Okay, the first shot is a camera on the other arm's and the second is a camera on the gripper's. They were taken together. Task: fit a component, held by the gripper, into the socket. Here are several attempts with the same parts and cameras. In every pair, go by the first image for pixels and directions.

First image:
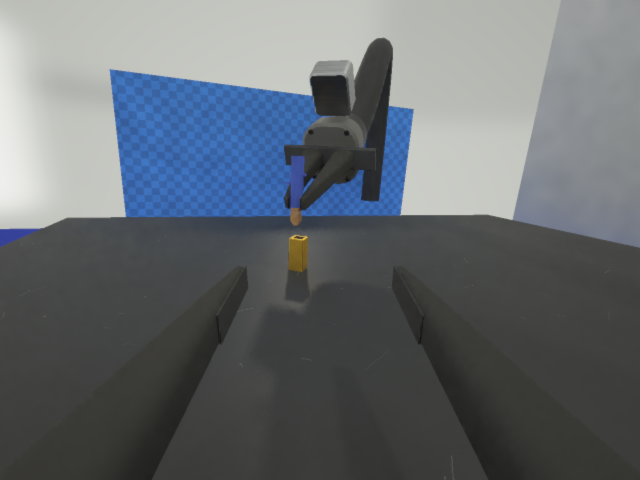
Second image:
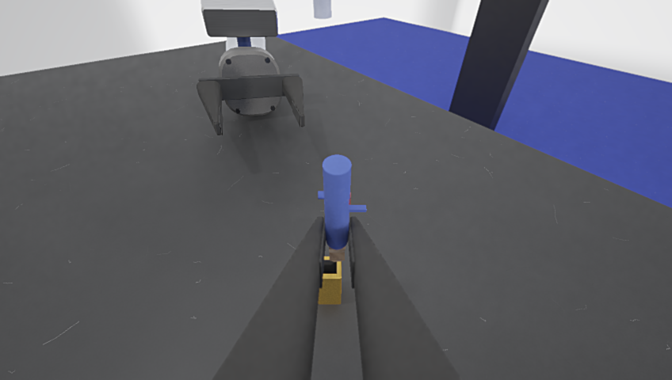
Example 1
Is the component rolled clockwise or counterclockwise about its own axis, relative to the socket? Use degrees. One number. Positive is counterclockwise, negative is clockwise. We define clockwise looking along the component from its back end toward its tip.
0

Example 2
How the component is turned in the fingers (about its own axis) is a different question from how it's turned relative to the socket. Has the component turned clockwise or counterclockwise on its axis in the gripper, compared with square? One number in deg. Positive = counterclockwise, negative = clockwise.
0

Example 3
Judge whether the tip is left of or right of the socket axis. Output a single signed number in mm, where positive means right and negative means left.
-3

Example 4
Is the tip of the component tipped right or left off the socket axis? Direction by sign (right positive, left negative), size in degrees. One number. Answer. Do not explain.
0

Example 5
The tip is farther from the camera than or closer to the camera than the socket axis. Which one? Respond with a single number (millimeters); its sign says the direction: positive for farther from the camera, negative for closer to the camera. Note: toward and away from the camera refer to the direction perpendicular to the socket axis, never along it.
+3
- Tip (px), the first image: (295, 225)

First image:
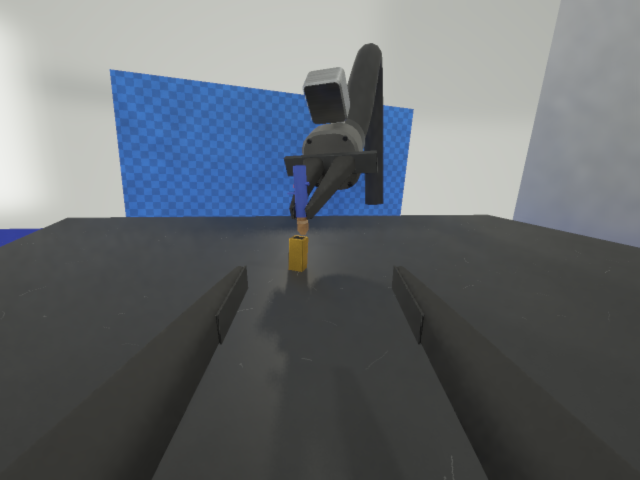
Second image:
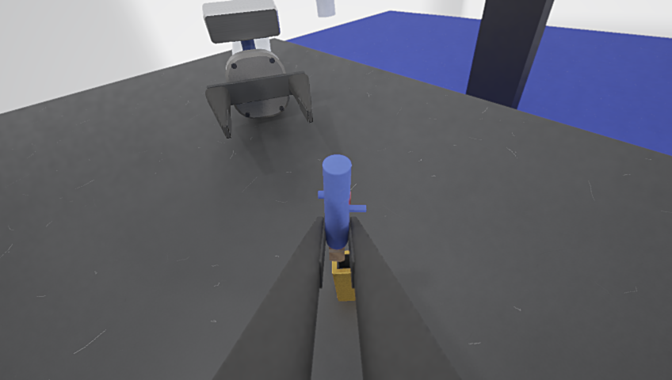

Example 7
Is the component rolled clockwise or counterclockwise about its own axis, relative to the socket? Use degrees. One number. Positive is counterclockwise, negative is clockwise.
-1

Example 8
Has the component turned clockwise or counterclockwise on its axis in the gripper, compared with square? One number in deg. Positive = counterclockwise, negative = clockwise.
-1

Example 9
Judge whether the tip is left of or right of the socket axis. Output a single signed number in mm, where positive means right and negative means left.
+3

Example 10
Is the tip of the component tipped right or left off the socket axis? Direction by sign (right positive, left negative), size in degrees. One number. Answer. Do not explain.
+6

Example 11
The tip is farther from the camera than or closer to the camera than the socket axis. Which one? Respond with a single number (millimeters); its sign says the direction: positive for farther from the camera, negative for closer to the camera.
-1
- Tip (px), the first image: (303, 234)

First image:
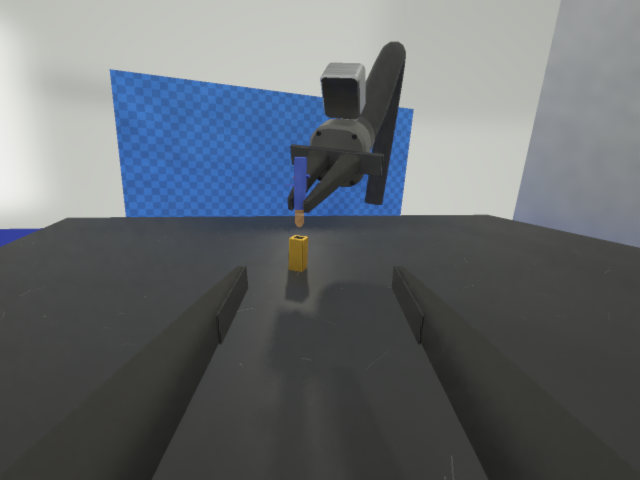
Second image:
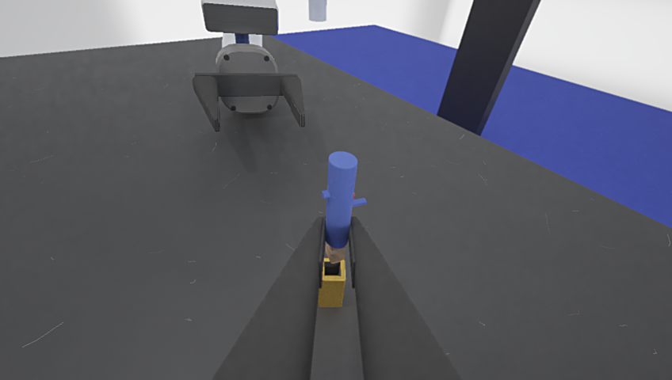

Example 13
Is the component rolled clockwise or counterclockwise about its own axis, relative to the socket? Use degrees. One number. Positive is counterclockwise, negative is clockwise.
+19

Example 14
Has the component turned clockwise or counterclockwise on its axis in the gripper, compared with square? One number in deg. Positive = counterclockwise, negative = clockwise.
+20

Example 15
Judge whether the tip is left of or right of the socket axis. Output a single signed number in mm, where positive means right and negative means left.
0

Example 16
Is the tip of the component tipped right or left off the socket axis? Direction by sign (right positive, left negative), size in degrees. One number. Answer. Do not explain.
+1

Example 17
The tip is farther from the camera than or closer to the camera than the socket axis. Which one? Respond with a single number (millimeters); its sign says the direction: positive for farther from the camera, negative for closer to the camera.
+1
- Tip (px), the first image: (299, 226)

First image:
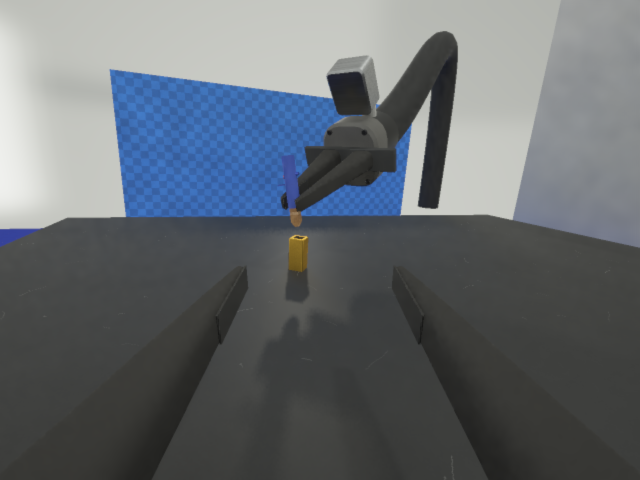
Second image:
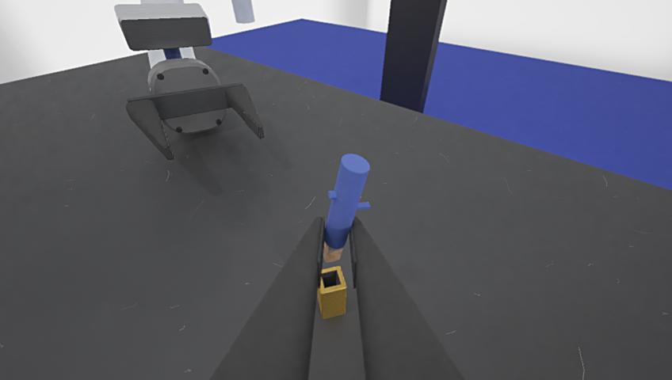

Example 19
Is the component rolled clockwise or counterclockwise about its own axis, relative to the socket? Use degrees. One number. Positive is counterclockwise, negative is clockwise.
+3

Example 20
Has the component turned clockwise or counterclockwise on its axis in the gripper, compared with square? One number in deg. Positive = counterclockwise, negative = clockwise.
+18

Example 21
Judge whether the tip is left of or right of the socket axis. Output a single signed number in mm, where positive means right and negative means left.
-2

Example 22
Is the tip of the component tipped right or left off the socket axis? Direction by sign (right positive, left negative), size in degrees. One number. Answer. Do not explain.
+10

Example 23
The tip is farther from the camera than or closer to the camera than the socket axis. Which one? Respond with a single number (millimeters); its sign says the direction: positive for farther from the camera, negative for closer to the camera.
-3
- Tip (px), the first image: (297, 226)

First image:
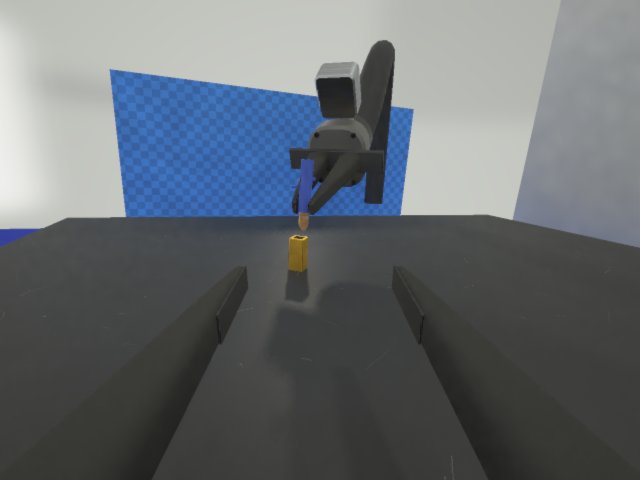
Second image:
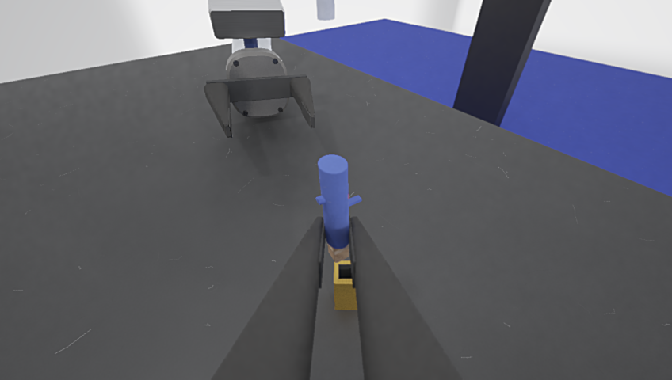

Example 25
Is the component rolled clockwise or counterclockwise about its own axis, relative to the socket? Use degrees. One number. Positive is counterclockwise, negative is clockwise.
+29

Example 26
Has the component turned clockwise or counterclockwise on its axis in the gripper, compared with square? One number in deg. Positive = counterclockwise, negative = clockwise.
+29

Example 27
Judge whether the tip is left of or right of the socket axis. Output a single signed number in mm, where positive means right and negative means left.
+3

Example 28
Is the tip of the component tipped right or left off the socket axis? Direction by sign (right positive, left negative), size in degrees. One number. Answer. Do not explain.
-1

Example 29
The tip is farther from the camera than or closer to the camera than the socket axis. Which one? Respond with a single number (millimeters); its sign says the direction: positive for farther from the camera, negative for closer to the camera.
-3
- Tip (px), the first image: (302, 229)
